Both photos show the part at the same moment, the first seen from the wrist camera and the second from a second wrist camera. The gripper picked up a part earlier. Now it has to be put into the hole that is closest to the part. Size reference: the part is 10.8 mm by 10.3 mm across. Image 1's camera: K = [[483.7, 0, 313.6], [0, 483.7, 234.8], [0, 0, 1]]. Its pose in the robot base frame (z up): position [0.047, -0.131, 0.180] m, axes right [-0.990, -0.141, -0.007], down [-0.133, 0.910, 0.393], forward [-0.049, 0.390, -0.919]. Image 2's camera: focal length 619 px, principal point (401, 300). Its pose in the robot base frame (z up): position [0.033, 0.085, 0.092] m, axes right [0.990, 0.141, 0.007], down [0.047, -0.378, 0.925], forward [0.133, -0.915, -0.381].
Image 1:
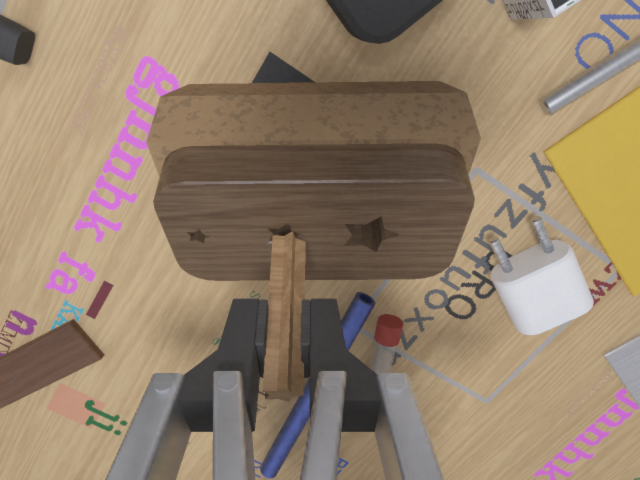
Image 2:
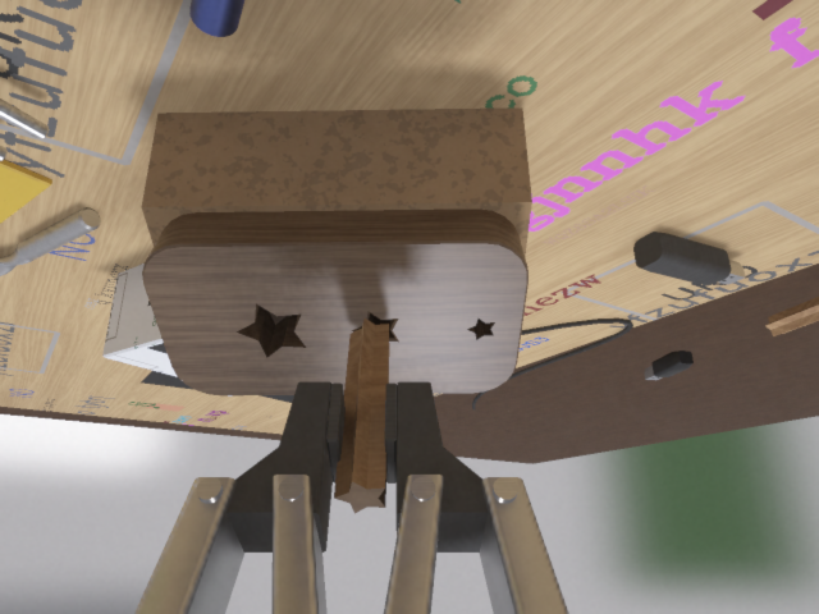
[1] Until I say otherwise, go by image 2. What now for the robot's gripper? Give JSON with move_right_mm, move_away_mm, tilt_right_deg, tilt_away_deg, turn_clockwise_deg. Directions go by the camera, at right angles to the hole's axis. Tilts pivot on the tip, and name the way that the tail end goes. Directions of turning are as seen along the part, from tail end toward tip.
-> {"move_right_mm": 1.5, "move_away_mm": 0.5, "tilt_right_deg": 0, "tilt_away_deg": 0, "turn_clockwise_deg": -1}
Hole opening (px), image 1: (283, 235)
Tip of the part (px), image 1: (287, 241)
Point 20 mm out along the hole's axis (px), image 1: (280, 289)
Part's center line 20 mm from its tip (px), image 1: (285, 295)
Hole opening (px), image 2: (377, 330)
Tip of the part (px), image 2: (371, 333)
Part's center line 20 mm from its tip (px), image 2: (368, 389)
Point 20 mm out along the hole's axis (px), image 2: (375, 385)
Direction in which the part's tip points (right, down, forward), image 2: [0.00, -0.62, 0.79]
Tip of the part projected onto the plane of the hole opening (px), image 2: (372, 328)
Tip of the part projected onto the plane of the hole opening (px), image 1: (288, 236)
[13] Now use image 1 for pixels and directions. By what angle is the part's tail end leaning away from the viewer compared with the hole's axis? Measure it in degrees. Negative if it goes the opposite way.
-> 0
